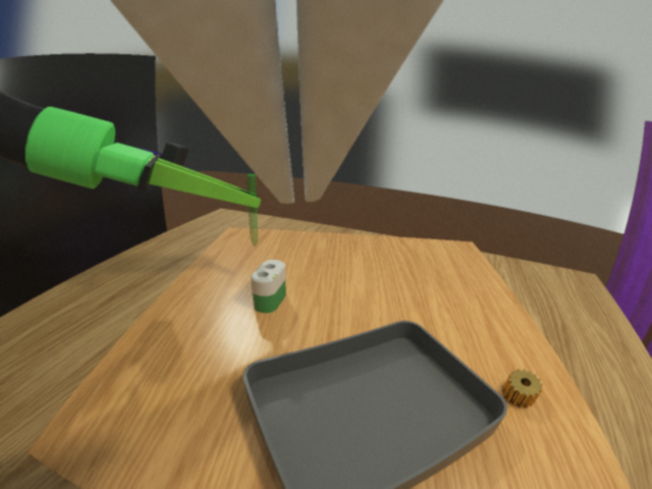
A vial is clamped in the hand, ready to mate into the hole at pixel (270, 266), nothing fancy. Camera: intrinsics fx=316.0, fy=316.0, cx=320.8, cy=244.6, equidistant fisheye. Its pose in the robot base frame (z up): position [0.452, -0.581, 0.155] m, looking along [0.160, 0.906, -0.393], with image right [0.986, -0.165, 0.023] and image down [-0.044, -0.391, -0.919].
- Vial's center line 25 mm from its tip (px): (253,225)
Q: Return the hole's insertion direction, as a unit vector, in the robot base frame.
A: [0.00, 0.00, -1.00]
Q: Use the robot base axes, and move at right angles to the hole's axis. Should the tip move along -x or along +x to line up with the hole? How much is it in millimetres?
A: 16 mm +x
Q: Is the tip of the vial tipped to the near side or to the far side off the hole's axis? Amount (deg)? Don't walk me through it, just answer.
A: 0 degrees
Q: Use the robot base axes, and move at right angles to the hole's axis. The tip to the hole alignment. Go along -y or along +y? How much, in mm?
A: Can't tell exactly from this view: somewhere between 31 mm -y and 21 mm -y. A closer look or another angle would help.
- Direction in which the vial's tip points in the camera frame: [-0.02, 0.92, 0.39]
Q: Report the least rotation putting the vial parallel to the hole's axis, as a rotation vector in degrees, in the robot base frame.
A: [0, 0, 0]
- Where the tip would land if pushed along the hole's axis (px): (255,255)
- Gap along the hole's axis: 12 mm
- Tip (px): (254,246)
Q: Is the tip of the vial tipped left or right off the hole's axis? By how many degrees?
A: 0 degrees
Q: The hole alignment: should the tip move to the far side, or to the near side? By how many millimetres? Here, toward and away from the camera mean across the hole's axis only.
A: Hard to tell from this view: somewhere between 37 mm to the near side and 27 mm to the near side. I'd look again from closer, or from another side.
